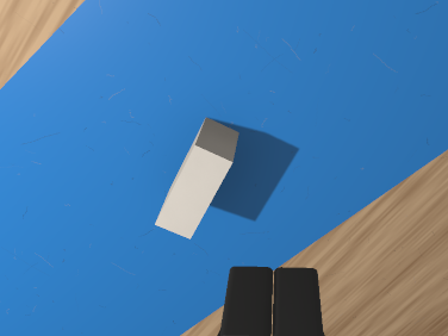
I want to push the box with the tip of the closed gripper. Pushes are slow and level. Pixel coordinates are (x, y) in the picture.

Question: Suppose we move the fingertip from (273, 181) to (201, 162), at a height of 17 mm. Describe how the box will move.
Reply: It slides, and turns counterclockwise by about 40° (seen from above).

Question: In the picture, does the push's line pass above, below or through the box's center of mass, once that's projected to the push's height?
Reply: Above it

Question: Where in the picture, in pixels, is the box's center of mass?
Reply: (198, 177)

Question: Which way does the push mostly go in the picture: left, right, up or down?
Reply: left
